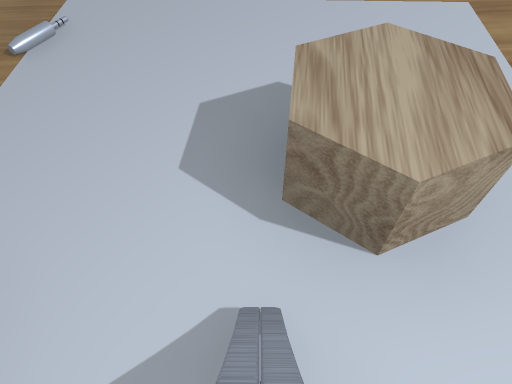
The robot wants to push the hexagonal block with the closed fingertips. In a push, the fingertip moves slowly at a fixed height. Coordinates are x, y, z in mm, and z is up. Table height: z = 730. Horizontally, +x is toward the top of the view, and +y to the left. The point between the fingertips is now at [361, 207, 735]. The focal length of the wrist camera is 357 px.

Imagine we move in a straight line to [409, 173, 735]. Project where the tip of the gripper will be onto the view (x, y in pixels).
[341, 196]

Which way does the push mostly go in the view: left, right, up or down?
up

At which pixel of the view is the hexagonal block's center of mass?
[382, 132]

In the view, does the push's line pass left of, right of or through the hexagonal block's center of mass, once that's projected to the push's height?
Through it

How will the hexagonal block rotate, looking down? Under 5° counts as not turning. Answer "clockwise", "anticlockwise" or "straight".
straight
